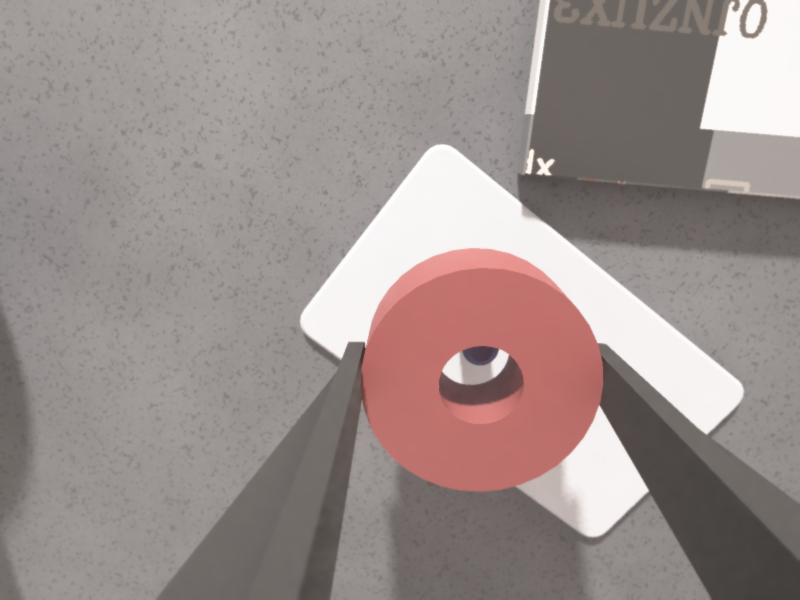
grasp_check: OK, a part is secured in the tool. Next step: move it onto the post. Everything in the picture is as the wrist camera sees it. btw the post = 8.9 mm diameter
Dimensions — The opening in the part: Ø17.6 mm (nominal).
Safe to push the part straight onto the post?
Yes. It's lined up and straight, so guide it straight on.
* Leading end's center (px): x=472, y=350
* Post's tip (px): x=481, y=351
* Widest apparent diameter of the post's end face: 23 px
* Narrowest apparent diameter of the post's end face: 21 px
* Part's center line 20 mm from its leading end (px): x=481, y=385
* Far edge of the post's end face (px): x=484, y=361
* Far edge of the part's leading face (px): x=497, y=441
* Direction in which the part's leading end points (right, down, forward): [0.02, -0.28, 0.96]
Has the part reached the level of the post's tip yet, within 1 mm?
Yes
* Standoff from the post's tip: 0 mm
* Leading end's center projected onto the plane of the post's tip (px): x=472, y=350
